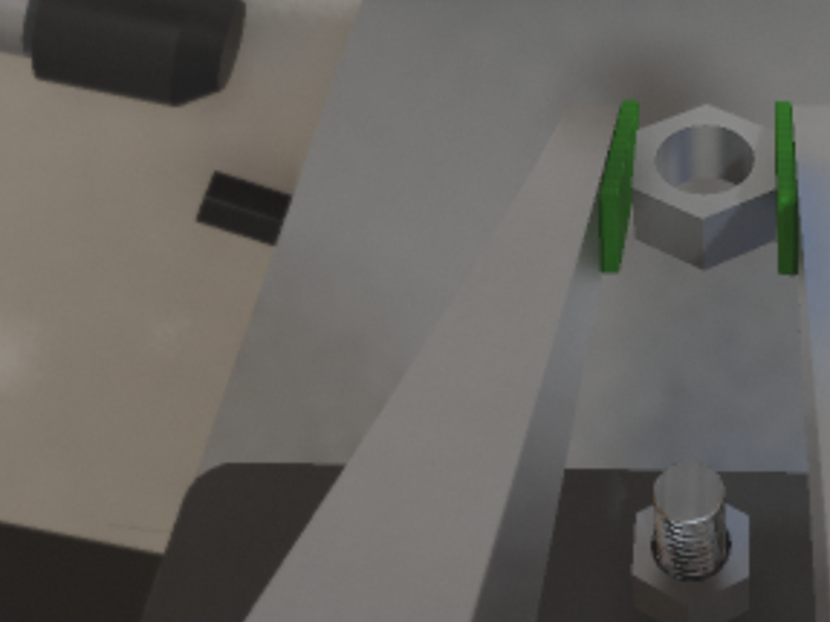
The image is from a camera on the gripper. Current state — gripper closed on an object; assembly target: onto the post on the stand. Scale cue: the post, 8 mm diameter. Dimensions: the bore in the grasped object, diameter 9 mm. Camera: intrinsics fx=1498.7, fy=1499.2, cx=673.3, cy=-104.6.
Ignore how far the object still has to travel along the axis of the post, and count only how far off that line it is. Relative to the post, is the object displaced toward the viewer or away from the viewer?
Away from the viewer

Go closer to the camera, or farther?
Closer.

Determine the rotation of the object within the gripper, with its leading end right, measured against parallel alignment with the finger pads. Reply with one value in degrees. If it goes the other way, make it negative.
0

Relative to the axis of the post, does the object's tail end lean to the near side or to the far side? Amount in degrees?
0 degrees
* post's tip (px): (688, 490)
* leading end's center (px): (706, 212)
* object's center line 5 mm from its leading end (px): (705, 173)
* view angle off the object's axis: 44 degrees
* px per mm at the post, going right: 9.2
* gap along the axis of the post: 41.5 mm
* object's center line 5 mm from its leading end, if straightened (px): (705, 173)
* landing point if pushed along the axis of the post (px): (713, 484)
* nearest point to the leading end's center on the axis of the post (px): (677, 218)
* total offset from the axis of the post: 2.8 mm
